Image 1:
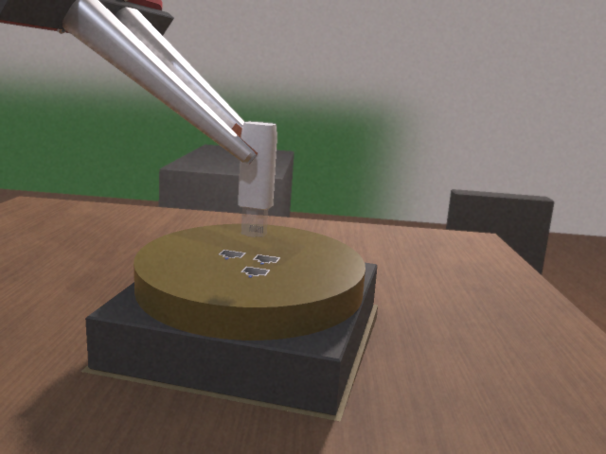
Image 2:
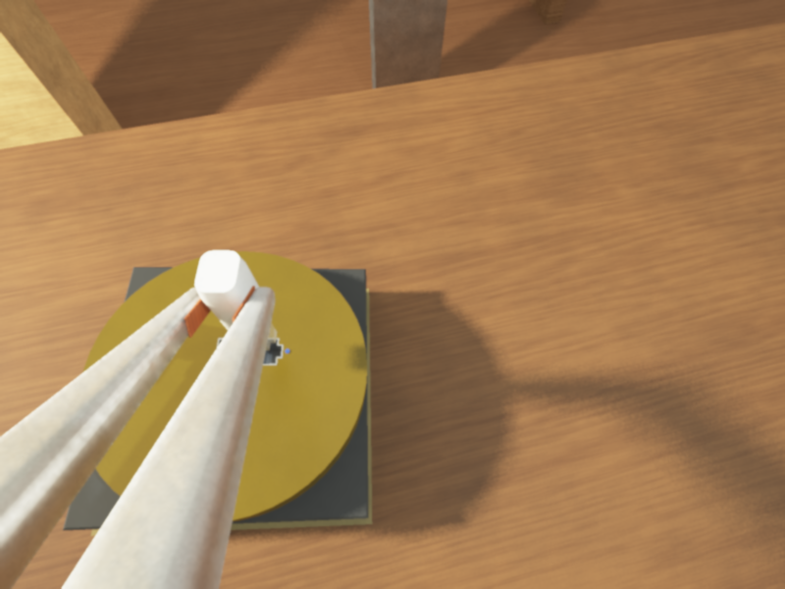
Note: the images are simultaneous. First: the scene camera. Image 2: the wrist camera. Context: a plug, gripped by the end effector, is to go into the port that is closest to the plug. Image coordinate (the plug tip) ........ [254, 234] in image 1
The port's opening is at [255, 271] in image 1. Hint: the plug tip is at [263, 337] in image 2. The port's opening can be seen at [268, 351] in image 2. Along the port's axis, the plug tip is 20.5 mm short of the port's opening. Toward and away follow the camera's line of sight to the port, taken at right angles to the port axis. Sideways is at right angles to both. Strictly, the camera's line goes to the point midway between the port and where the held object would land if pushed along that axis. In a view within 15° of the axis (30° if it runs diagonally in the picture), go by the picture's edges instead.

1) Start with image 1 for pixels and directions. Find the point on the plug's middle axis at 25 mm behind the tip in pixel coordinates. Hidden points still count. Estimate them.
[256, 186]

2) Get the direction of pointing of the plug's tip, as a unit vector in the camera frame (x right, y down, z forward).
[-0.07, 0.97, 0.24]

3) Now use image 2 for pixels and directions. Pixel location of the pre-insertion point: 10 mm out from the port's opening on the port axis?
[265, 343]

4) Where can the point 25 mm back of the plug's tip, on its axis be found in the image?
[246, 313]

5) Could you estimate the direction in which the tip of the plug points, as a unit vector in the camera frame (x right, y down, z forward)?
[-0.01, 0.45, 0.89]

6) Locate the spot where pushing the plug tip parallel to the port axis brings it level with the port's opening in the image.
[271, 353]

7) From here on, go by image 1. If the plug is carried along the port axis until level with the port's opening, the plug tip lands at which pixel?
[252, 271]

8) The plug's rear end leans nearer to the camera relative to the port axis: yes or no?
No

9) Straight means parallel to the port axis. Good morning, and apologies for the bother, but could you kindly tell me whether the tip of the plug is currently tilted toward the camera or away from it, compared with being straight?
Toward

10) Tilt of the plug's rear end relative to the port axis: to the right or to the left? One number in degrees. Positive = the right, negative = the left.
1.1

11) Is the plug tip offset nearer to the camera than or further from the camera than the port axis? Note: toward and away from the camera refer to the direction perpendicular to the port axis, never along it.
Nearer

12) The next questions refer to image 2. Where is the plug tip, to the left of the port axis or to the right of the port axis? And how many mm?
Right, 0.6 mm
